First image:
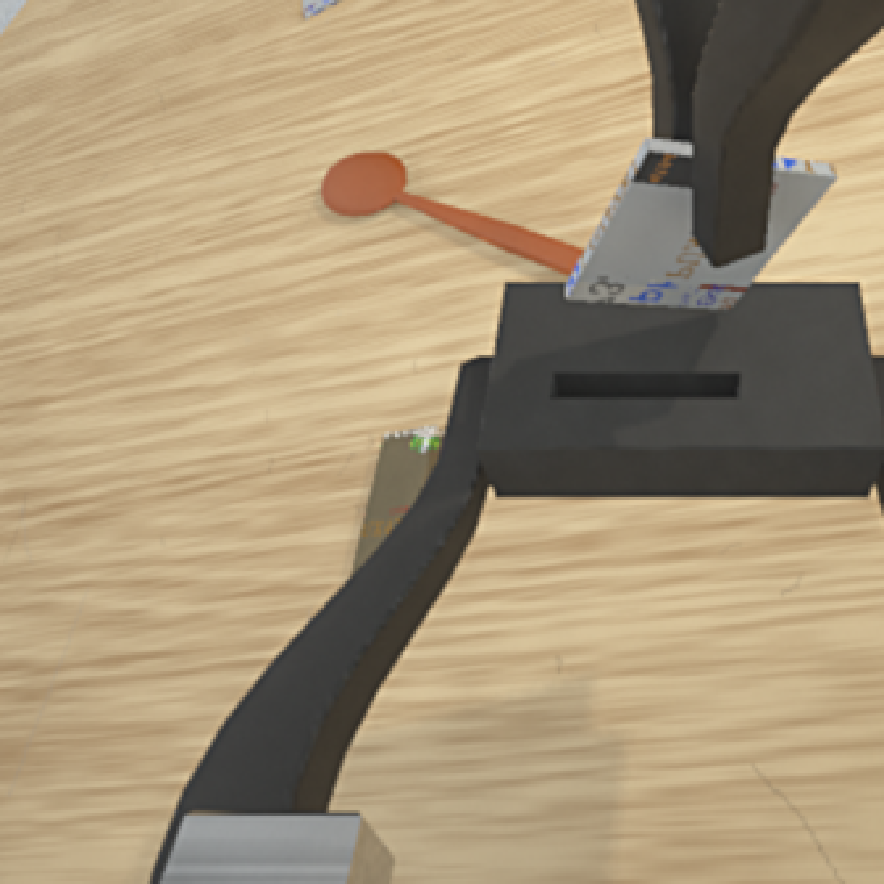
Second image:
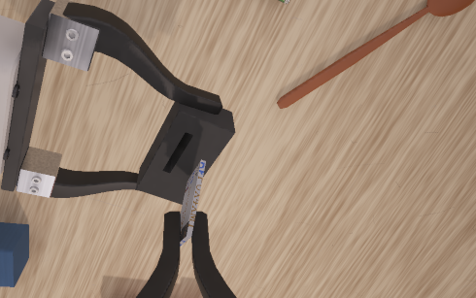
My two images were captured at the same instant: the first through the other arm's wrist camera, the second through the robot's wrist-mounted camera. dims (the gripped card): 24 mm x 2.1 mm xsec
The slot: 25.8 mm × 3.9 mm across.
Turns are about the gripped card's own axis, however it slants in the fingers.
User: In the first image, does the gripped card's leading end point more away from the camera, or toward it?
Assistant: Away
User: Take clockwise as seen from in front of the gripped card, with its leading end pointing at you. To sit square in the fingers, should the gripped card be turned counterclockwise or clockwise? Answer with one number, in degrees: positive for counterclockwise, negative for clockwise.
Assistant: -14
